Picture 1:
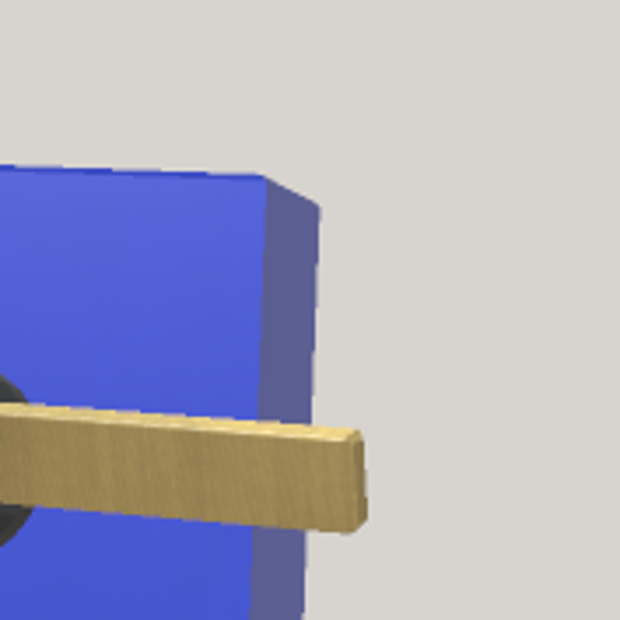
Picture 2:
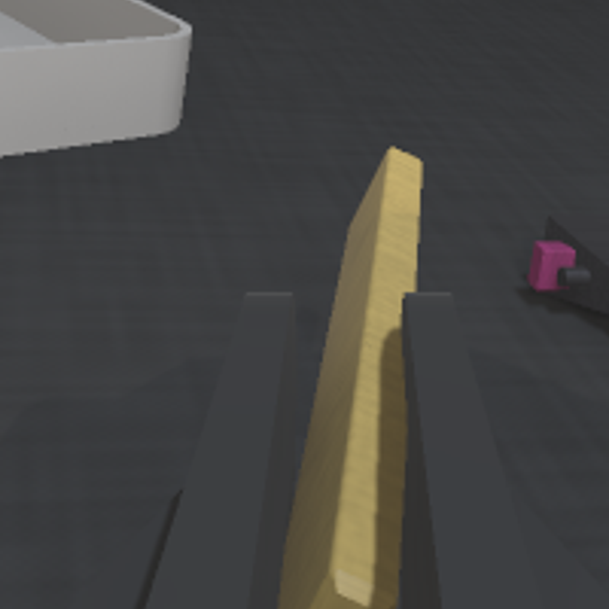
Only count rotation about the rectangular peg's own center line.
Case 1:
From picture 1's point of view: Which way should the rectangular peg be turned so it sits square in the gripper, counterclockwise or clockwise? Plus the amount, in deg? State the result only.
Clockwise, 25°
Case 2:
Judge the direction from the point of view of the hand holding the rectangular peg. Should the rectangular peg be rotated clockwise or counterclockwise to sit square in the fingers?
Counterclockwise
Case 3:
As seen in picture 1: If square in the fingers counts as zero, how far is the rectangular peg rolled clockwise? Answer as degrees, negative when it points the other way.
-25
